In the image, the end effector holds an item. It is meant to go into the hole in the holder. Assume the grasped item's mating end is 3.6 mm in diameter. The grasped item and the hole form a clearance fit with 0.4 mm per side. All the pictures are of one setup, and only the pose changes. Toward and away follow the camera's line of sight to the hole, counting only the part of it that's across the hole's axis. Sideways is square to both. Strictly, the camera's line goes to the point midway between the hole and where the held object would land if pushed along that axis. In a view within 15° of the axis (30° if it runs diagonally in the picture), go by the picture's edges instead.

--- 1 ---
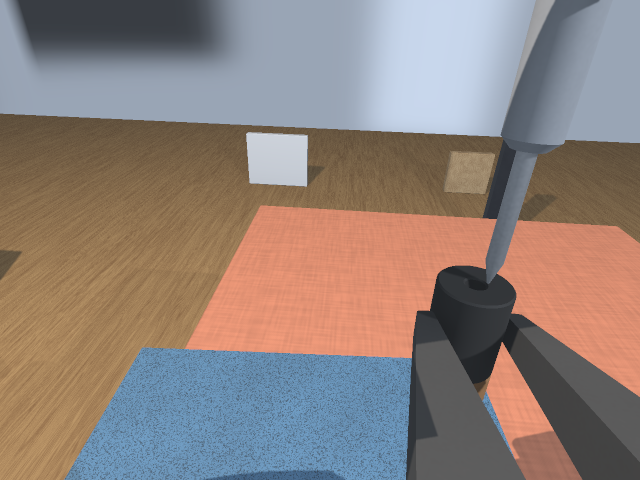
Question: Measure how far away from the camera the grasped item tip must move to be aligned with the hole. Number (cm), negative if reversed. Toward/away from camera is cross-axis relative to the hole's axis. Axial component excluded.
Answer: -0.14

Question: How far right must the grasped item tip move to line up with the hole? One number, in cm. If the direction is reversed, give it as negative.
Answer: -0.23

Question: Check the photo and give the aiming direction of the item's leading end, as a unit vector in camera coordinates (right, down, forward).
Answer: [-0.06, 0.89, 0.44]

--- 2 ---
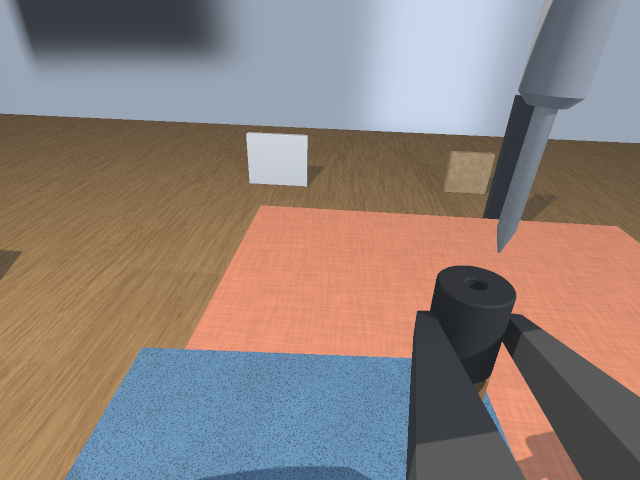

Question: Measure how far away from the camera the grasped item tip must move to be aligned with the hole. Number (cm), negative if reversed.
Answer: -0.16

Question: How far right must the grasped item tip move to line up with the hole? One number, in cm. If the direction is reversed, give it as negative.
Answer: -0.27

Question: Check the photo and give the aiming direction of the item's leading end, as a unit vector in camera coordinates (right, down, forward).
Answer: [-0.07, 0.89, 0.46]

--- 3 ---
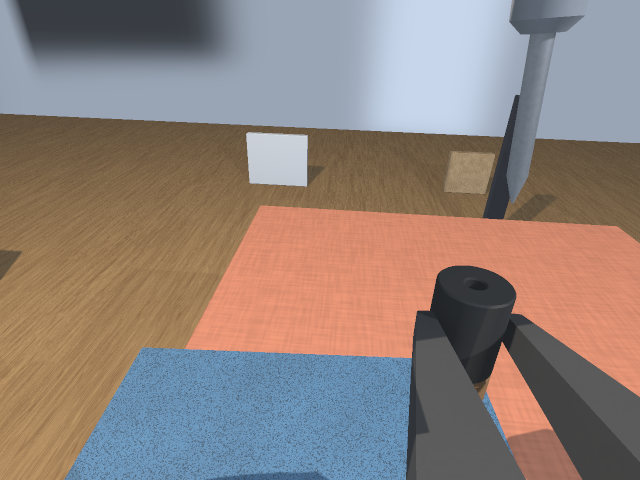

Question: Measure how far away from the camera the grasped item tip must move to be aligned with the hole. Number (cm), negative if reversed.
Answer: -0.14

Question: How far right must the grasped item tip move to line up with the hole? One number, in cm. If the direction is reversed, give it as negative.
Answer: -0.26

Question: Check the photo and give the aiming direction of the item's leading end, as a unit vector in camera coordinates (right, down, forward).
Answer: [0.07, 0.88, 0.46]

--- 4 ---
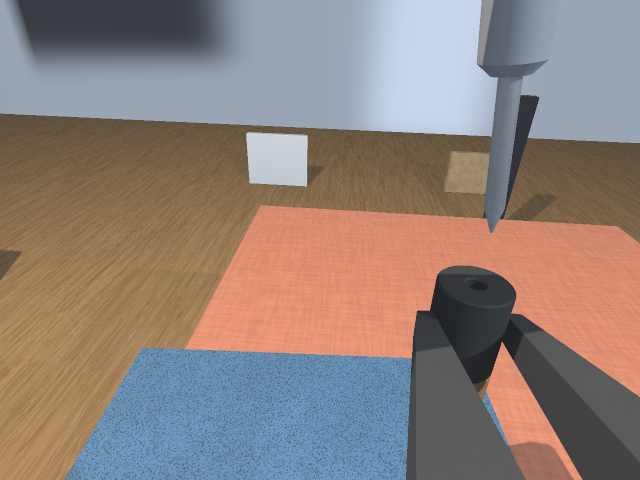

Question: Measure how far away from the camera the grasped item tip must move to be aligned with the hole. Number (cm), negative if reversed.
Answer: +0.15

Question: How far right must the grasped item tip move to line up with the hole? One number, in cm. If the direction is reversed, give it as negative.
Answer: -0.04

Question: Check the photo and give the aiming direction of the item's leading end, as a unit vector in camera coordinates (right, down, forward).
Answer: [0.12, 0.86, 0.50]

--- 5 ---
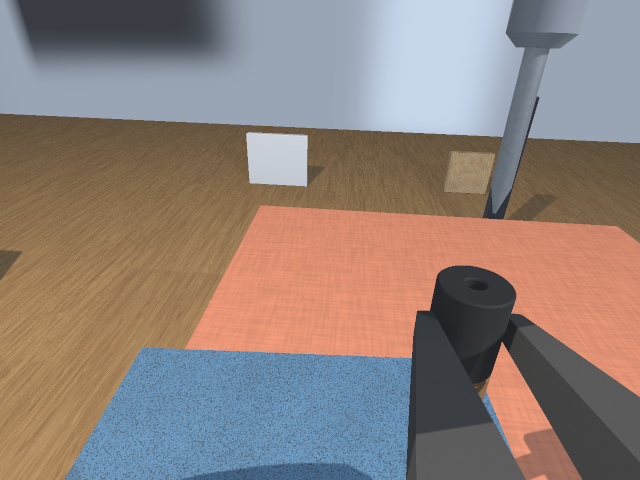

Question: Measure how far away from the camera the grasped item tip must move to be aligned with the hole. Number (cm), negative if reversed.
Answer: 0.00

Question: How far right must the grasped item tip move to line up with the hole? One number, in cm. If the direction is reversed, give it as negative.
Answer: 0.00

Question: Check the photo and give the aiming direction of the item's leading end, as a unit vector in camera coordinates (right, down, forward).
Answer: [-0.03, 0.89, 0.46]

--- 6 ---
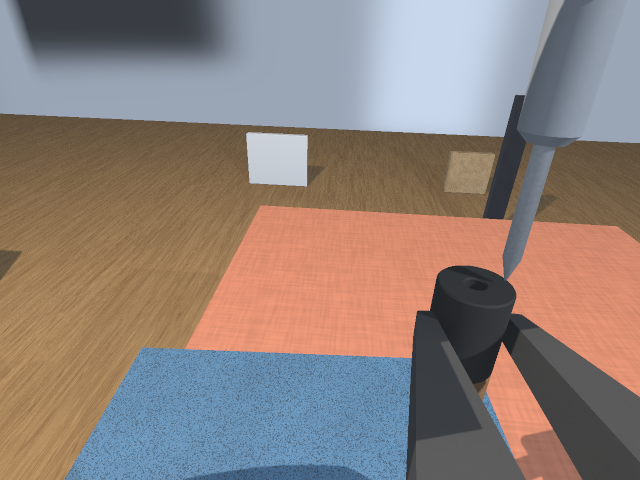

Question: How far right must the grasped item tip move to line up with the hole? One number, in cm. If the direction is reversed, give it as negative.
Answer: -0.54

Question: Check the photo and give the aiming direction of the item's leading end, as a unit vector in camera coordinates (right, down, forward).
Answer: [-0.03, 0.90, 0.44]

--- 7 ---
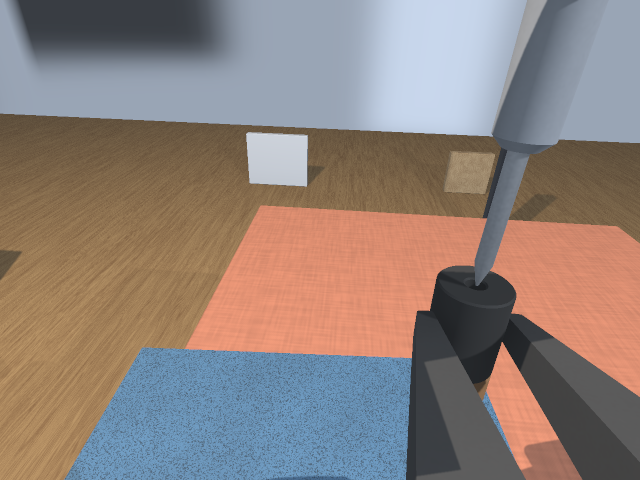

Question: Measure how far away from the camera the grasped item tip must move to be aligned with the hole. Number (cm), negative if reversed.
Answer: +0.23

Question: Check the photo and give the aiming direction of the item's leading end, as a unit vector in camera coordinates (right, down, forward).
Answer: [-0.06, 0.88, 0.48]

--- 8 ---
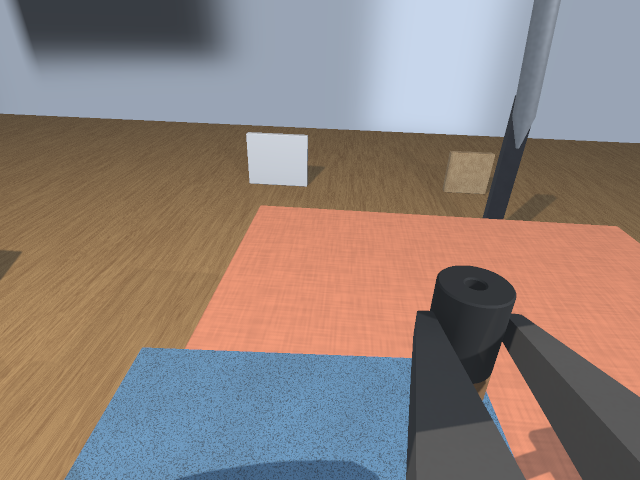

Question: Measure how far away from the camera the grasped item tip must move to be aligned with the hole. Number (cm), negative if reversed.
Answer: +0.07

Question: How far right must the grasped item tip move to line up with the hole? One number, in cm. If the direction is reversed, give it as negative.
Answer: -0.10

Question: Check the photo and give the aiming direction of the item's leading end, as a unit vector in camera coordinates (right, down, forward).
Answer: [0.04, 0.89, 0.46]
